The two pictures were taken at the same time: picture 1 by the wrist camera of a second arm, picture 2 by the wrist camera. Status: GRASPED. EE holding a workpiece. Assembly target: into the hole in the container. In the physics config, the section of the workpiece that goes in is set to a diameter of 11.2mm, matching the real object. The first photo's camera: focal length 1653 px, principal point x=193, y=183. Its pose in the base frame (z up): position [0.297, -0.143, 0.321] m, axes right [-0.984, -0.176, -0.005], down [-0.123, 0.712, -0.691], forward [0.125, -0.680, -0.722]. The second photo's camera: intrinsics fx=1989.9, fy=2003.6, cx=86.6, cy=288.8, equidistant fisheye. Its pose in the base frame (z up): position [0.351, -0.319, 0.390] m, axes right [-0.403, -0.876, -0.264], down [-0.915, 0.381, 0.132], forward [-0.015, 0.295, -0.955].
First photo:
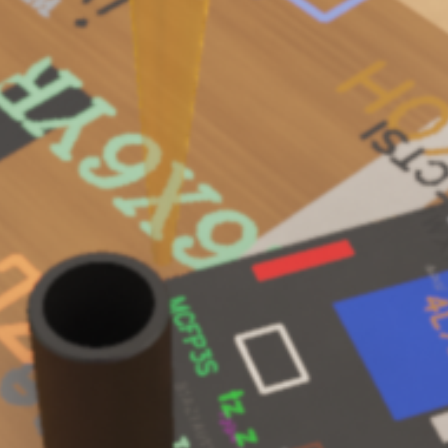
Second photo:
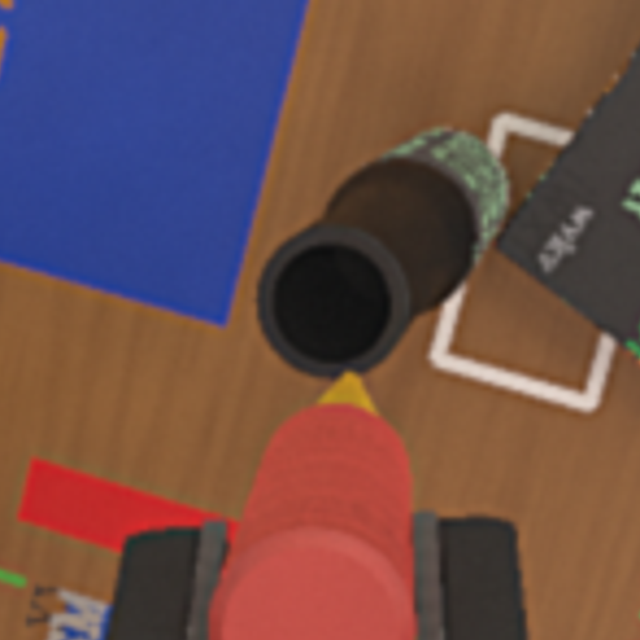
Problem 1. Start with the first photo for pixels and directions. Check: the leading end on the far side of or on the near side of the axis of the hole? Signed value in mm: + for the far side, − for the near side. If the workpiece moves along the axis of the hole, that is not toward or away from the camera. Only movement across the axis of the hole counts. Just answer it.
-1.8
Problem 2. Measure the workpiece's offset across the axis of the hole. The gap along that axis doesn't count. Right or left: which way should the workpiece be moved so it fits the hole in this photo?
left
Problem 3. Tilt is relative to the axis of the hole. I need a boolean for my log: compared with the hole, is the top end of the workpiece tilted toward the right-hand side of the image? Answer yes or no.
yes
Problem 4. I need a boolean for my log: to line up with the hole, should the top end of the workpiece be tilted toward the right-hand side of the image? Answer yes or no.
no
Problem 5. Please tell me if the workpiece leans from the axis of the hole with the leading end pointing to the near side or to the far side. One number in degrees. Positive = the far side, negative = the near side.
-6
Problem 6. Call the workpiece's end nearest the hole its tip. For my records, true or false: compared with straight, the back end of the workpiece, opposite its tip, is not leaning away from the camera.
False
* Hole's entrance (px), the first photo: x=98, y=303
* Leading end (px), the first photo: x=162, y=260
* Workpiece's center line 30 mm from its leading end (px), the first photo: x=167, y=62
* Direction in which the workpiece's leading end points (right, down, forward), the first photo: [-0.03, 0.77, 0.64]
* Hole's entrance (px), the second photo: x=331, y=303
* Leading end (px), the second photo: x=350, y=382
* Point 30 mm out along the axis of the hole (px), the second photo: x=290, y=343
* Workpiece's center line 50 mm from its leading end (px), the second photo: x=337, y=465
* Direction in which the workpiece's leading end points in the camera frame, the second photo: [0.15, -0.10, 0.98]
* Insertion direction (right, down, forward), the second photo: [0.26, -0.13, 0.96]
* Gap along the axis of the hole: 9.9 mm
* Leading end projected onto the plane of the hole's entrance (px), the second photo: x=361, y=368
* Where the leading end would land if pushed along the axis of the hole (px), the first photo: x=163, y=311
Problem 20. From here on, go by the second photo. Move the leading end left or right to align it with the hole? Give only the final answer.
Left
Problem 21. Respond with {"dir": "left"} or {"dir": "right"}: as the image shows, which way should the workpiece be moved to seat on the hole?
{"dir": "left"}
